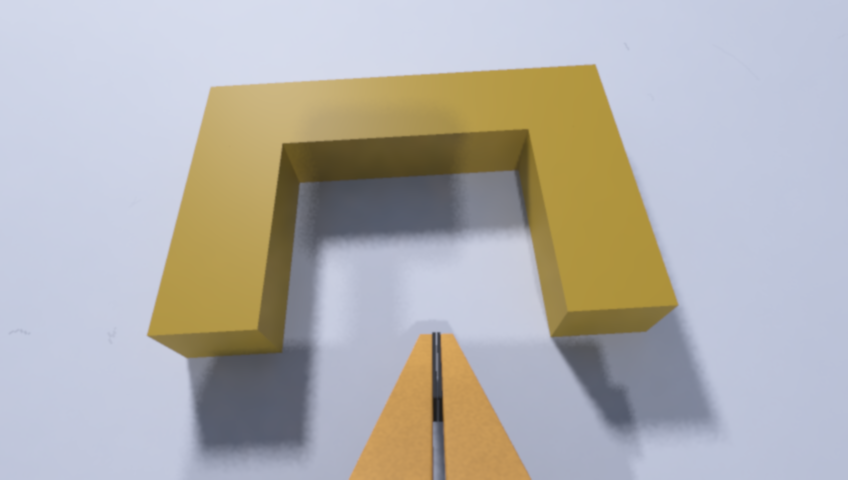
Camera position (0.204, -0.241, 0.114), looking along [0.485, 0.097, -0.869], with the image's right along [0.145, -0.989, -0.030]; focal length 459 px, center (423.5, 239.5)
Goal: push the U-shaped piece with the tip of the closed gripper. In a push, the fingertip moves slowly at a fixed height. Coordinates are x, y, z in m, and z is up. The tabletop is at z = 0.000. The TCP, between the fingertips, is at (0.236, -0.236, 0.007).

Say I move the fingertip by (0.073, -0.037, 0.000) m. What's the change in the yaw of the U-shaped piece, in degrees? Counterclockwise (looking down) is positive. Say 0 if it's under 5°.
29

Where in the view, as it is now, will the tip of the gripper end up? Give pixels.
(587, 128)

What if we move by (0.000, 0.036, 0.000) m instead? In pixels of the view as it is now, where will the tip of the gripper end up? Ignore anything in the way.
(292, 323)

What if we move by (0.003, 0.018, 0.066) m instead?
(289, 133)
